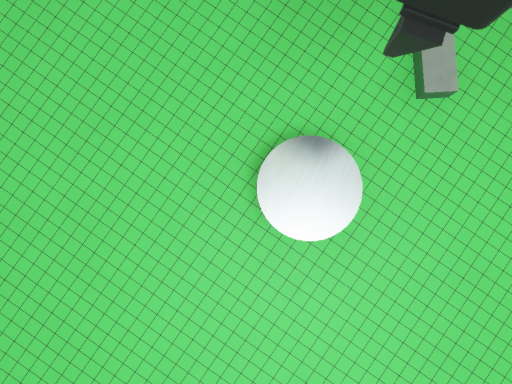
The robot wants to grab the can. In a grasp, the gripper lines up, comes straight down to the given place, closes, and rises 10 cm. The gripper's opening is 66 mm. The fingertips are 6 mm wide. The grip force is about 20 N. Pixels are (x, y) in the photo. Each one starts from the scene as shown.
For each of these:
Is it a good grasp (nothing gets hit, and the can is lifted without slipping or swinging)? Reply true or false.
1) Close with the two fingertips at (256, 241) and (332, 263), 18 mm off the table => false
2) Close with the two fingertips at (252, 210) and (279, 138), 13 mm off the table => false
